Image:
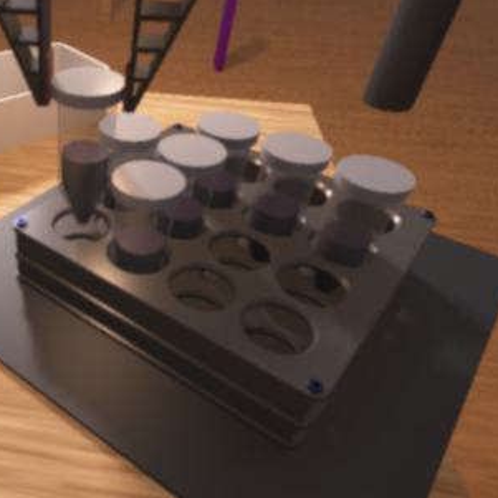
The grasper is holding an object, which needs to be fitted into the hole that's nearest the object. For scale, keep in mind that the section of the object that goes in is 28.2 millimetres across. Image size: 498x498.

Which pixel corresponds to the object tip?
(82, 222)
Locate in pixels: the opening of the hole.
(82, 223)
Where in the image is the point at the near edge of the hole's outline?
(81, 240)
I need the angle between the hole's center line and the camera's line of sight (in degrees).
54
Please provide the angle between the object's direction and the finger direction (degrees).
0
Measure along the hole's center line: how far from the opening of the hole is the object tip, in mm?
0.2 mm
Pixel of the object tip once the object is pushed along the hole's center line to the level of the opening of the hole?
(82, 222)
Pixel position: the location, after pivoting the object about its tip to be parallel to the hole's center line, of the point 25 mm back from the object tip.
(84, 183)
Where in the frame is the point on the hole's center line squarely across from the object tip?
(82, 223)
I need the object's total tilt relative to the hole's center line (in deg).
0
